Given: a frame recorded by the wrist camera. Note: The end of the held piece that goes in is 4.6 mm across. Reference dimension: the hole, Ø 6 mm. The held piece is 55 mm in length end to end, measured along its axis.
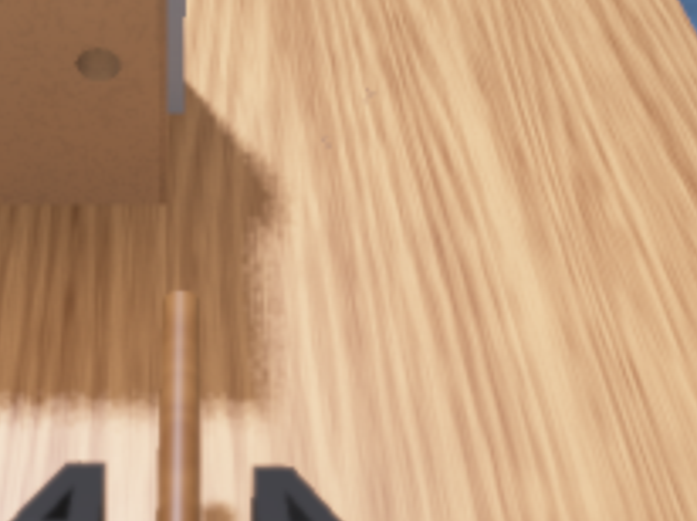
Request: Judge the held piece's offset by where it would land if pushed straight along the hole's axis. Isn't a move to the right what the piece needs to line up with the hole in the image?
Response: No
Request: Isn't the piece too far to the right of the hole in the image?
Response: Yes
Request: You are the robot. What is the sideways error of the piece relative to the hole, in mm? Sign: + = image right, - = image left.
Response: +11.5 mm
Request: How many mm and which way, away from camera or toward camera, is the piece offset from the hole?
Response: 9.0 mm away from the camera.
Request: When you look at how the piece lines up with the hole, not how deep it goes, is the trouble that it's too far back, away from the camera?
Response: Yes
